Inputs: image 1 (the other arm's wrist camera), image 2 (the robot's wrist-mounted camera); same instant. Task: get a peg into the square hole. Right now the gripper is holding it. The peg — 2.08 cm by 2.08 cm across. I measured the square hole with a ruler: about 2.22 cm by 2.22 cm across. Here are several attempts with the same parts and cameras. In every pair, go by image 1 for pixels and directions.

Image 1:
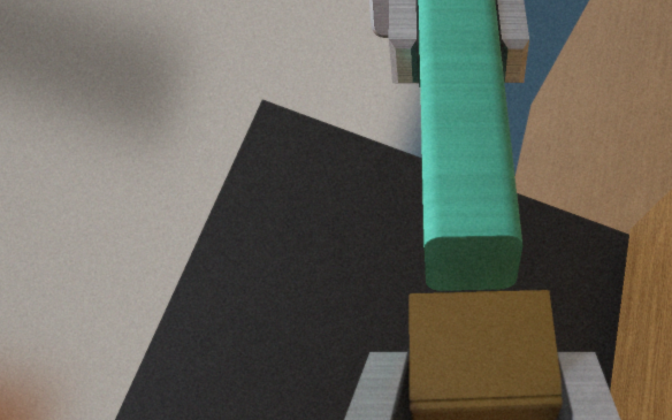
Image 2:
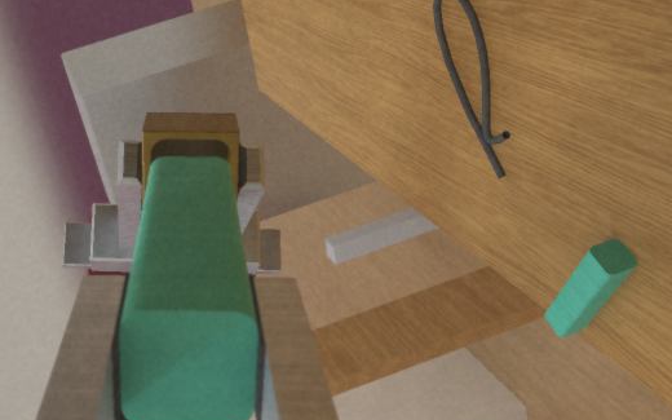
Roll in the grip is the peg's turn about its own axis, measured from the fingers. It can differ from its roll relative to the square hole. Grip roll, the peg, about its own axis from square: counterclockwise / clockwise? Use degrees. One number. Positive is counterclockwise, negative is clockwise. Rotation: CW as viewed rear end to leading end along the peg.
0
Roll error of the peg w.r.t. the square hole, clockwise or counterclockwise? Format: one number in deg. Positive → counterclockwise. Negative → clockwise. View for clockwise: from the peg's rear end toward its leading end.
0
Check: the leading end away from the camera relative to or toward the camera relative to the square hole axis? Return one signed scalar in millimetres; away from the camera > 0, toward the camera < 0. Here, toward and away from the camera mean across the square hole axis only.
0.0
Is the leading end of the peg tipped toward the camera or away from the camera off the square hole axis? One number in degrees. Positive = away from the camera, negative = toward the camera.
0
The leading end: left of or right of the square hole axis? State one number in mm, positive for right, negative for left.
0.0

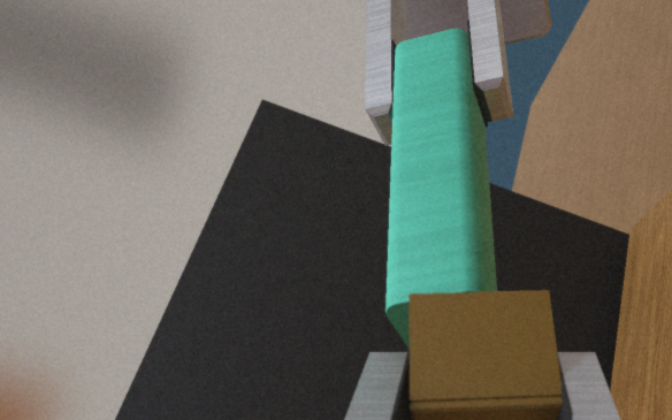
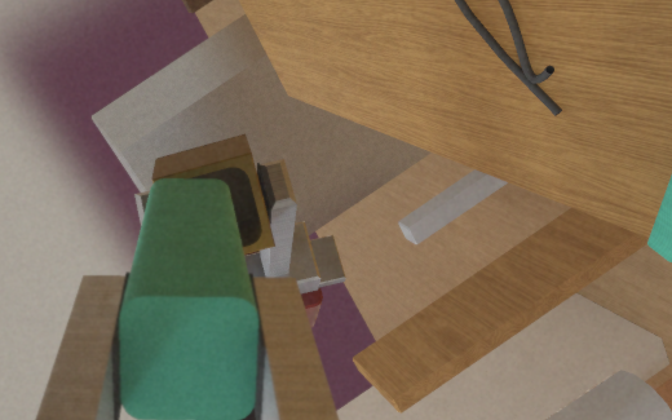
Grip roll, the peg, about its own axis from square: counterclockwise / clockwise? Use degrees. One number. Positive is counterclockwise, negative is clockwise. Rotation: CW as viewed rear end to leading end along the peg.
0
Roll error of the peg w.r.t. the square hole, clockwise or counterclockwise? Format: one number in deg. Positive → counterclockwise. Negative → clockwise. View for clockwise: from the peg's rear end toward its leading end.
-16
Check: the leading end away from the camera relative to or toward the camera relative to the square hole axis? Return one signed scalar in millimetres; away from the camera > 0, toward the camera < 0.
0.8
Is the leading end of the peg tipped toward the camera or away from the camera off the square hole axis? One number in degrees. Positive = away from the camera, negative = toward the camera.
-3
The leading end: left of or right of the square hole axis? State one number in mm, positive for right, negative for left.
-6.6

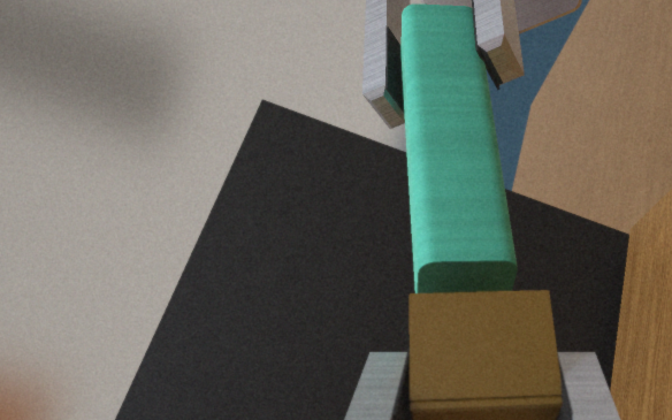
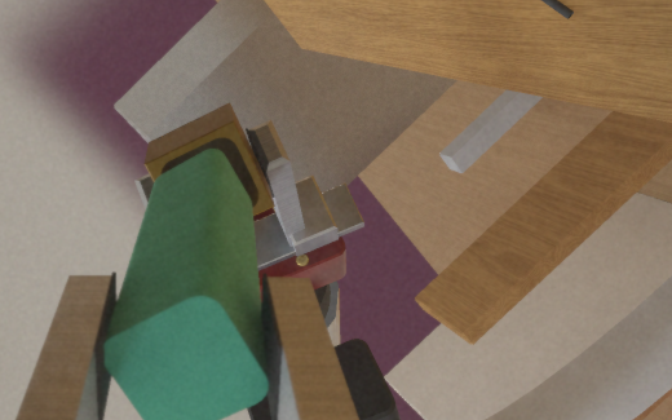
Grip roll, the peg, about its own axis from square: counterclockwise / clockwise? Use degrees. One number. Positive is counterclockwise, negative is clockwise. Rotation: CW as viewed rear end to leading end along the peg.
31
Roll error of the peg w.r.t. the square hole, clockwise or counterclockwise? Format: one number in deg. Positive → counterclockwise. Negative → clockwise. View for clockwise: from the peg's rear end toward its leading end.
4
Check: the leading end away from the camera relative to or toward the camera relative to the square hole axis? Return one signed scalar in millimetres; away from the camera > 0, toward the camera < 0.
0.8
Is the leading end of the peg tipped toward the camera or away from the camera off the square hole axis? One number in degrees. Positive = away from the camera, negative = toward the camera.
-1
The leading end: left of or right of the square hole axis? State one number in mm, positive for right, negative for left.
-1.9

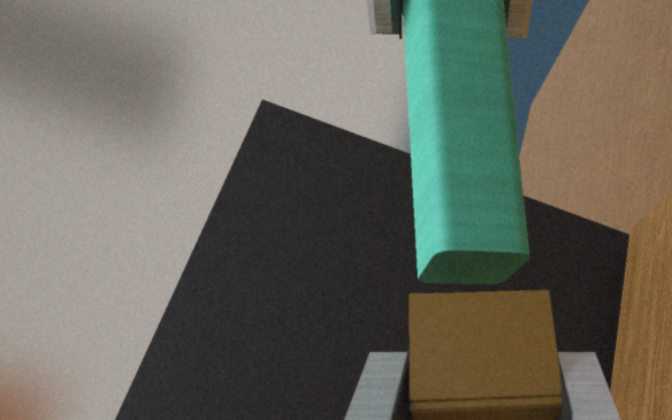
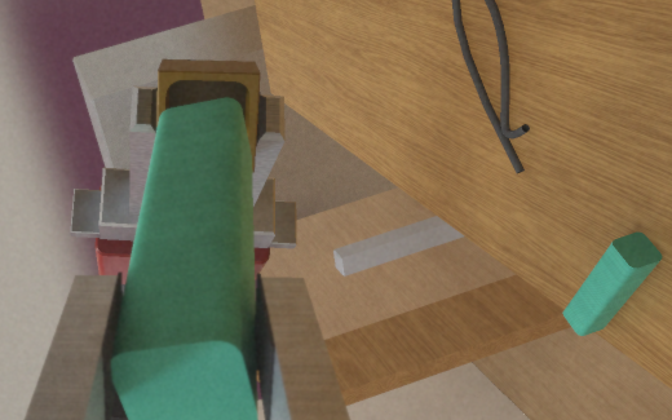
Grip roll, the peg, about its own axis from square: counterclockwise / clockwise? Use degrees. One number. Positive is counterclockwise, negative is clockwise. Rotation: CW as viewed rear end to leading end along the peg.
14
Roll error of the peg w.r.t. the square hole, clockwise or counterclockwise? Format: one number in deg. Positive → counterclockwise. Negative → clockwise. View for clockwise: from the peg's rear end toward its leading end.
14
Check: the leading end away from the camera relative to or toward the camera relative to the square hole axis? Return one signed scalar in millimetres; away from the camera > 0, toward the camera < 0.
-1.8
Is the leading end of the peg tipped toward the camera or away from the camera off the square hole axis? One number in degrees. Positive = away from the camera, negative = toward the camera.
15
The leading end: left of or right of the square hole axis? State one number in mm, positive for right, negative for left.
-0.1
